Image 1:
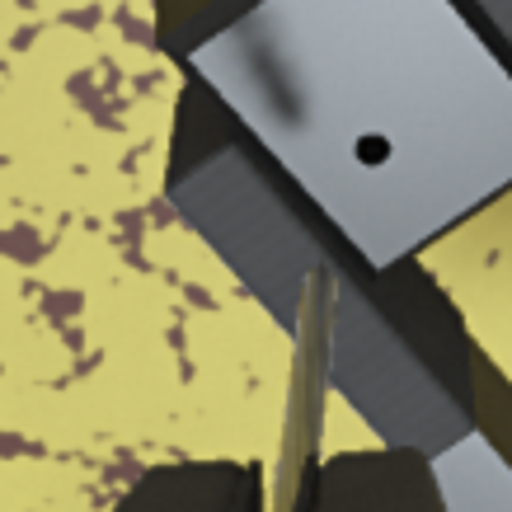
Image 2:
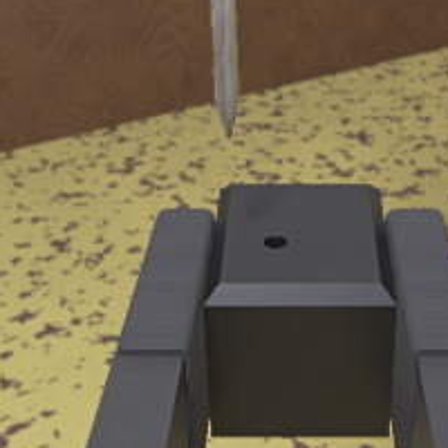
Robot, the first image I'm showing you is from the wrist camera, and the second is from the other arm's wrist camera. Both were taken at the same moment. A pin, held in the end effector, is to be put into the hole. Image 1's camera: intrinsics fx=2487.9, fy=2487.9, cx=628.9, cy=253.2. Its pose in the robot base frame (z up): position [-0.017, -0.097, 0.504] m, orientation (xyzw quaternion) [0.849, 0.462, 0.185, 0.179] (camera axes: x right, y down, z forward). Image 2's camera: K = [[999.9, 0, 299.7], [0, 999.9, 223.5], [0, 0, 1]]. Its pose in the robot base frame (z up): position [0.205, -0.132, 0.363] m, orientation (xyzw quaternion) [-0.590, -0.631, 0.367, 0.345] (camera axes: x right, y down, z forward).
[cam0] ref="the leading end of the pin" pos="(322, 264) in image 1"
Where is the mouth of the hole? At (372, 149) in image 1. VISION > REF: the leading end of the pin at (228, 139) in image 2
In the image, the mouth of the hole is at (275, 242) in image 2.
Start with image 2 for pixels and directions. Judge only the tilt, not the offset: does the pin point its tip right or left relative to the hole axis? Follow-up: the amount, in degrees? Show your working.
Tip at (228, 139)
10 mm back along its center line: (226, 68)
If it were straight, that would be at (226, 71)
The difference has a component of 0.4 px left
At about 7.39 px/mm, that's 0.4 / 7.39 = 0.1 mm
Its rear end leans asin(0.1 / 10) = 1° that way, so its tip points right
So: Right, 1°
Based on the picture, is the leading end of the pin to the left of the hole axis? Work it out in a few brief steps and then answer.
Tip at (228, 139), hole at (275, 242)
Gap along the axis ≈ 16.4 mm
Pushed straight in, it lands at (232, 239)
Its miss has a component of 42.7 px left
Scale that way ≈ 6.77 px/mm
Offset = 42.7 / 6.77 = 6.3 mm
So: Yes
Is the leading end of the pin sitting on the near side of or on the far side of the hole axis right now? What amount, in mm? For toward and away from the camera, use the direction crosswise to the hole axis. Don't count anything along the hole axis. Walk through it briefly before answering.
Image 2: tip at (228, 139), hole at (275, 242)
Image 1: tip at (322, 264), hole at (372, 149)
Let g be the gap along the axis, d the offset away from image 2's camera, and s the offset to the right in image 2
s ≈ -6.3 mm
In image 2 it looks 14.5 mm out along the axis: 0.85 g + 0.52 d + 0.01 s = 14.5
In image 1 it looks 9.6 mm out along the axis: 0.45 g - 0.75 d - 0.48 s = 9.6
Solving: g = 16.5 mm, d = 1.1 mm
So: Far side, 1.1 mm
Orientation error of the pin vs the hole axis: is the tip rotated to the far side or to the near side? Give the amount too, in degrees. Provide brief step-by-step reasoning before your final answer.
Tip at (228, 139)
10 mm back along its center line: (226, 68)
If it were straight, that would be at (226, 71)
The difference has a component of 3.9 px to the far side
At about 2.74 px/mm, that's 3.9 / 2.74 = 1.4 mm
Its rear end leans asin(1.4 / 10) = 8° that way, so its tip points to the near side
So: Near side, 8°
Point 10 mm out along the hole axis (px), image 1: (379, 198)
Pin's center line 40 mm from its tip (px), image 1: (297, 474)
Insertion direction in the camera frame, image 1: [-0.16, -0.49, 0.86]
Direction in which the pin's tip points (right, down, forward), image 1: [-0.07, -0.39, 0.92]
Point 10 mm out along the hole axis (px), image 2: (274, 182)
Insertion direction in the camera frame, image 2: [0.00, 0.86, 0.50]
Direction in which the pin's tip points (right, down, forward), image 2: [0.01, 0.93, 0.38]
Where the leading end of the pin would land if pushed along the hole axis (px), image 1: (314, 180)
